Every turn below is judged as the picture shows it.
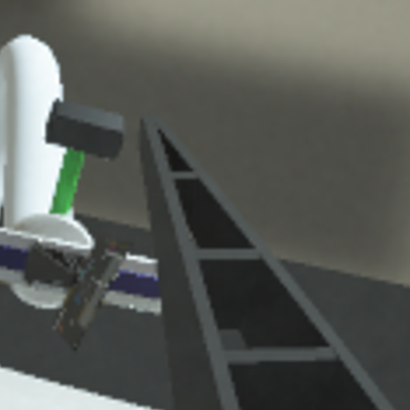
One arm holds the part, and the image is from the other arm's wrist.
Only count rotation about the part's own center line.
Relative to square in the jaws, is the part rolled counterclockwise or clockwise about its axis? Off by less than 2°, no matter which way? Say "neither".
clockwise

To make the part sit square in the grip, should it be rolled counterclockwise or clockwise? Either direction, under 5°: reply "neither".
counterclockwise
